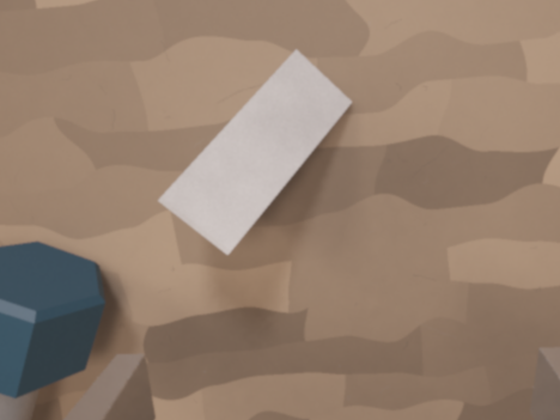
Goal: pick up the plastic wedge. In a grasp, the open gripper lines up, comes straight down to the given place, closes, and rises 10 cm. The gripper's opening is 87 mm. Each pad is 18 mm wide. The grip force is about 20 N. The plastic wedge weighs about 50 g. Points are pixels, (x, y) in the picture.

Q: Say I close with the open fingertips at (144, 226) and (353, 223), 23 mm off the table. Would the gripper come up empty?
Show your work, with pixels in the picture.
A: Way in: clear.
The fingers overlap it by 24 mm from their tips.
They meet a corner or a slope.
That's too steep for friction to hold.
Answer: Yes
